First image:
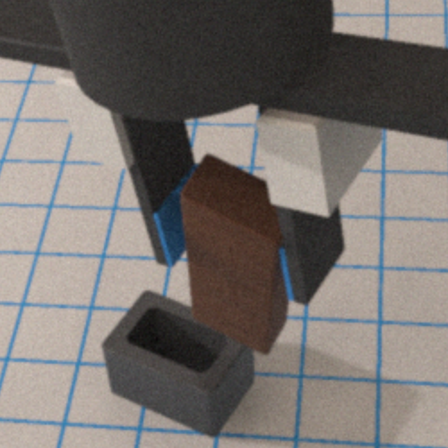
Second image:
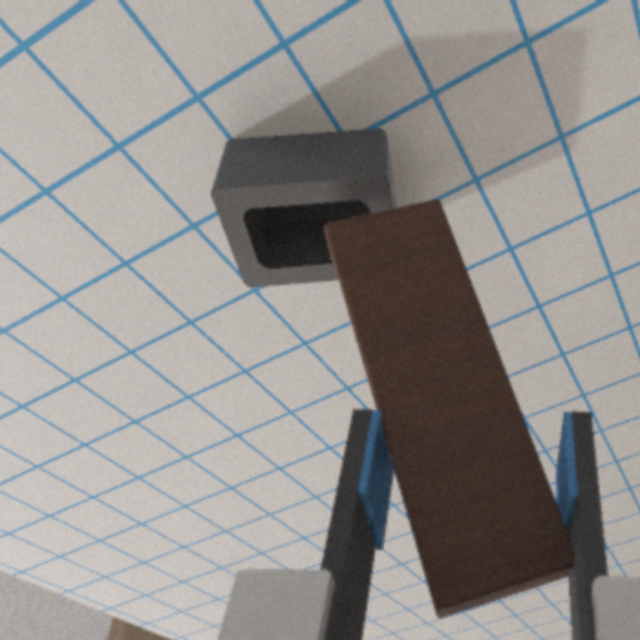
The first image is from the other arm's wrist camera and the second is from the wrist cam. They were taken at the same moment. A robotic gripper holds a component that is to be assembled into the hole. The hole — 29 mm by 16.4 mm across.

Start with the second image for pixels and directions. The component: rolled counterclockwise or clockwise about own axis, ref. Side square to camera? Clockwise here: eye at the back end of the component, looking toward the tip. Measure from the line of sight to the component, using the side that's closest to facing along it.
Clockwise

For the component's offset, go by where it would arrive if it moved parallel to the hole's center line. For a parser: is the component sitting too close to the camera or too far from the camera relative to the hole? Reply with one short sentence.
It is too close to the camera.

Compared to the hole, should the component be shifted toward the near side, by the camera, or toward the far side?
Toward the far side, 11 mm.

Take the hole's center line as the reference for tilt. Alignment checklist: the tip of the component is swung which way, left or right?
left

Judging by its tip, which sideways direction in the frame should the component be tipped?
Right

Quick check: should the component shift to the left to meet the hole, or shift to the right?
It should shift to the left.

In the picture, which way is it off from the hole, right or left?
right

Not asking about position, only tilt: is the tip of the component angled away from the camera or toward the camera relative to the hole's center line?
Toward

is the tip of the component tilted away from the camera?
no

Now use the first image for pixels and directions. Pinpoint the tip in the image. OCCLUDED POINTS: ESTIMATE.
(239, 319)

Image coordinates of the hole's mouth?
(176, 338)

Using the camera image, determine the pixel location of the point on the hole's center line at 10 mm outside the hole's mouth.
(174, 317)

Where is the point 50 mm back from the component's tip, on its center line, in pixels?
(240, 252)

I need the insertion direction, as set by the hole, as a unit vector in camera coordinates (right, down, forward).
[0.09, 0.63, 0.77]

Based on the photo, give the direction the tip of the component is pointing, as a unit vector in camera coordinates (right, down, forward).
[0.07, 0.32, 0.95]

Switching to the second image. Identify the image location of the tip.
(385, 230)

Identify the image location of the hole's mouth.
(312, 235)

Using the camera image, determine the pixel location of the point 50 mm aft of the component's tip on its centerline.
(452, 431)

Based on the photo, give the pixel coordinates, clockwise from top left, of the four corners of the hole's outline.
(239, 209), (367, 199), (378, 260), (260, 270)

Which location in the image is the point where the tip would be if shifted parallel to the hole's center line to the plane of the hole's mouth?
(384, 201)

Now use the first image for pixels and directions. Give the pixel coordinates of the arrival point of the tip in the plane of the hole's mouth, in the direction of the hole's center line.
(240, 344)
